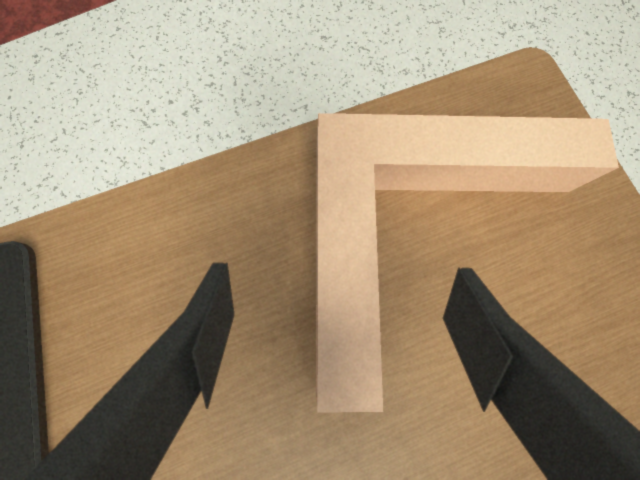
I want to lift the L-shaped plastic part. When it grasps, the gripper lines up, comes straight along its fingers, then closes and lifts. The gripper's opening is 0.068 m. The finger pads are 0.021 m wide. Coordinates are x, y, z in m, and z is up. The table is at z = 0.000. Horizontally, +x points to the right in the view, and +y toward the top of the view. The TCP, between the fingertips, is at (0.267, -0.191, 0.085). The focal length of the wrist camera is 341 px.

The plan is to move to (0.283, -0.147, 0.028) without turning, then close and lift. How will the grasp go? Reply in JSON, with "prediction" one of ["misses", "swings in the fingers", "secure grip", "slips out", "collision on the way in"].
{"prediction": "secure grip"}
